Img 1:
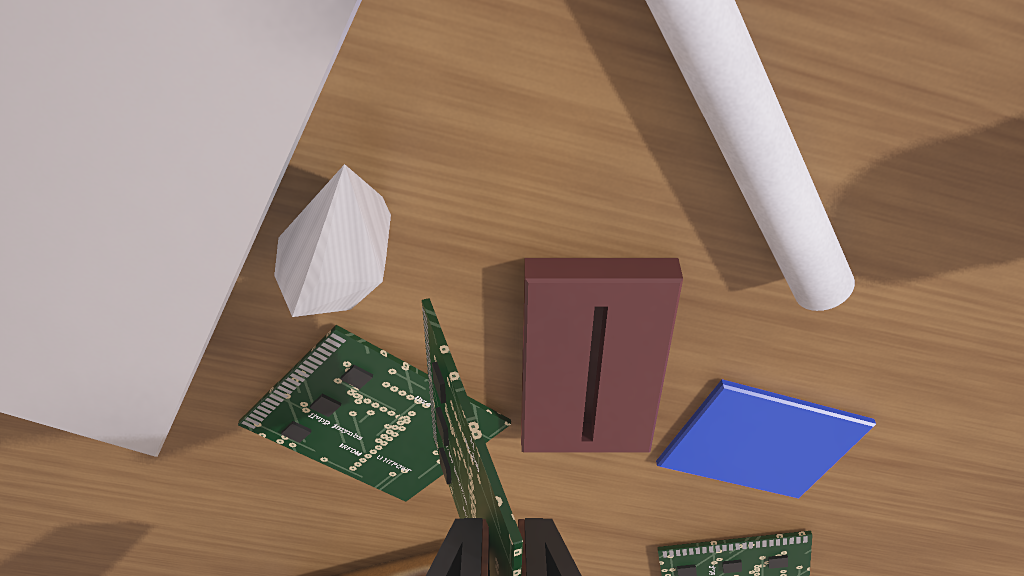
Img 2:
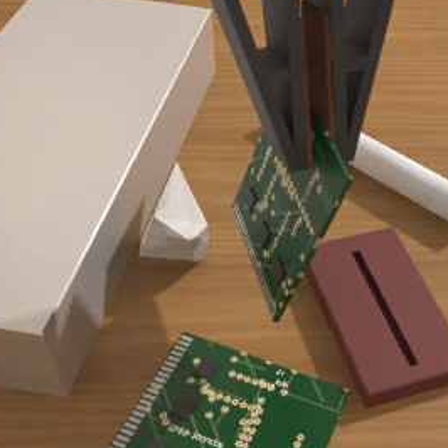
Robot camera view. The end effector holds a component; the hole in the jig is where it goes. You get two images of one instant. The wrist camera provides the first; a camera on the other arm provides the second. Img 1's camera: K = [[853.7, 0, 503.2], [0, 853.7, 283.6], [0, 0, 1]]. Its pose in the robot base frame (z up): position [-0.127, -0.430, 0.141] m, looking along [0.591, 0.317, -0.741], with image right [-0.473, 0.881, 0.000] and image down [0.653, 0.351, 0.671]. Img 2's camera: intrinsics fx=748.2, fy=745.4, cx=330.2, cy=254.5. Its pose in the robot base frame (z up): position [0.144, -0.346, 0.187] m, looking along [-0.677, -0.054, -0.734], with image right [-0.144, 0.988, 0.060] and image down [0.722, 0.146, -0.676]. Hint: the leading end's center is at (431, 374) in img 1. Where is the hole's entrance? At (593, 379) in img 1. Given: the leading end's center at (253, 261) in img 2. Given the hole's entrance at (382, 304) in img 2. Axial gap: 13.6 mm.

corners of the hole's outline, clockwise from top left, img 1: (594, 306), (608, 306), (592, 441), (581, 441)
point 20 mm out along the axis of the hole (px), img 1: (600, 448)
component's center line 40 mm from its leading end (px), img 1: (490, 539)
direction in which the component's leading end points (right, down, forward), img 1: [-0.32, -0.67, 0.67]
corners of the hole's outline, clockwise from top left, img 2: (351, 252), (359, 250), (418, 364), (409, 366)
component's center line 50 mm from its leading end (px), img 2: (313, 130)
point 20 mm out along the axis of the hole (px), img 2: (390, 261)
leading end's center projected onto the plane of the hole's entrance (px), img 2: (254, 291)
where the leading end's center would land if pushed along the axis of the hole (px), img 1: (435, 328)
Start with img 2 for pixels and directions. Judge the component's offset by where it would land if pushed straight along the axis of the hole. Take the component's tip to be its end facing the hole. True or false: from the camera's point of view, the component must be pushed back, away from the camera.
False
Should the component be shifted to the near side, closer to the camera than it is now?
Yes
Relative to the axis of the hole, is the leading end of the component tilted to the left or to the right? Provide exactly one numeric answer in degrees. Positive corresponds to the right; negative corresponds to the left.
-18
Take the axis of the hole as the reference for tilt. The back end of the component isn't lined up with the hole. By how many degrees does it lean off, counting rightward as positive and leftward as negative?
+18°
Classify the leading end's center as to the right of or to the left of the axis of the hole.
left
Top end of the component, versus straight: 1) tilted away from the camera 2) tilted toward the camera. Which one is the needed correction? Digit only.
2
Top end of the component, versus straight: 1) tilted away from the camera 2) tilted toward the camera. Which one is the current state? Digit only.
1
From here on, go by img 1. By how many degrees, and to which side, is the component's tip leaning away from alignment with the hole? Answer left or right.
19 degrees, left
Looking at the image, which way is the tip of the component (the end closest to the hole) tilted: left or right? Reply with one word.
left
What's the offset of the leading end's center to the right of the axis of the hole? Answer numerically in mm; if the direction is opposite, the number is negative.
-36.0
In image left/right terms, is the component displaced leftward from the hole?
Yes
